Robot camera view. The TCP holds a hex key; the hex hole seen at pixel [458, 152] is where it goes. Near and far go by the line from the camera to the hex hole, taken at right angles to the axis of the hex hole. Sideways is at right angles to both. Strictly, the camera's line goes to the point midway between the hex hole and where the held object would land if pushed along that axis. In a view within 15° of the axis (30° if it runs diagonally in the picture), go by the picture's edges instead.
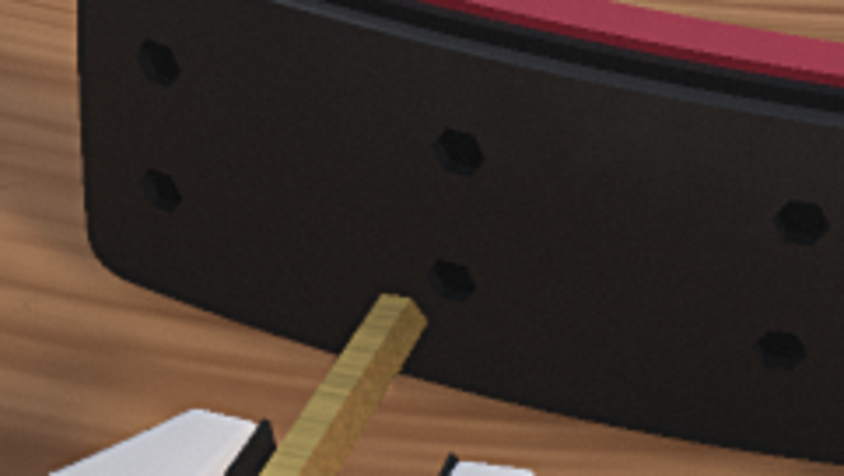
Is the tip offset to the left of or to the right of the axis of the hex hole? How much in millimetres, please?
right, 3.9 mm
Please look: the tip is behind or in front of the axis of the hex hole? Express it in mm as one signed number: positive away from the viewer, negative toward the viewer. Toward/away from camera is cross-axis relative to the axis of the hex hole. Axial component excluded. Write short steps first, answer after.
Tip at (400,315), hex hole at (458,152)
Gap along the axis ≈ 19.8 mm
Pushed straight in, it lands at (464,214)
Its miss has a component of 48.2 px away from the viewer
Scale that way ≈ 7.72 px/mm
Offset = 48.2 / 7.72 = 6.2 mm
Answer: +6.2
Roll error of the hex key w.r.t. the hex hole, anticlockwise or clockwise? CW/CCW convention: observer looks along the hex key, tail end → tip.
anticlockwise
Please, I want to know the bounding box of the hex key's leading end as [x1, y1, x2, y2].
[374, 292, 427, 337]
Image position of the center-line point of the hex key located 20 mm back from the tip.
(319,443)
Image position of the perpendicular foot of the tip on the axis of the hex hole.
(391,248)
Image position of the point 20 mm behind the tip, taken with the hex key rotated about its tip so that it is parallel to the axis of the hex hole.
(320,443)
